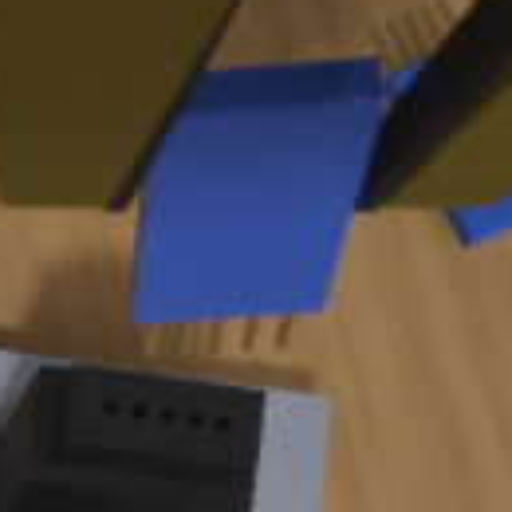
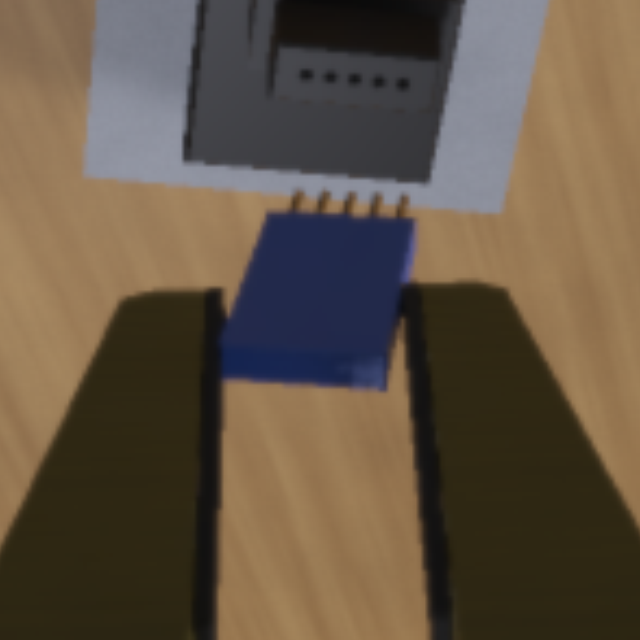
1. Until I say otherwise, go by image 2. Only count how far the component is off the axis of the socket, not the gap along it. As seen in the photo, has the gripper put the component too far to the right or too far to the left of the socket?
It has put it too far to the left.
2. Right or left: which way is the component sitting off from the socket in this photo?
left
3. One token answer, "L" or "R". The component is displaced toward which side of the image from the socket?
L
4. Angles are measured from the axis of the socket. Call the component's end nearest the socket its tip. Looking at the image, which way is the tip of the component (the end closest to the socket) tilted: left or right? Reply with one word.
right
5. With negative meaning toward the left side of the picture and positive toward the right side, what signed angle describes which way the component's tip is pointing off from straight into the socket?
+8°
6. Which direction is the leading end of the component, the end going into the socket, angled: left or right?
right
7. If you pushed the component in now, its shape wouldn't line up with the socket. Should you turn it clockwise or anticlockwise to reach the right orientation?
Turn it clockwise.
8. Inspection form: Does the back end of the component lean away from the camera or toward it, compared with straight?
The back end leans 13° toward the camera.
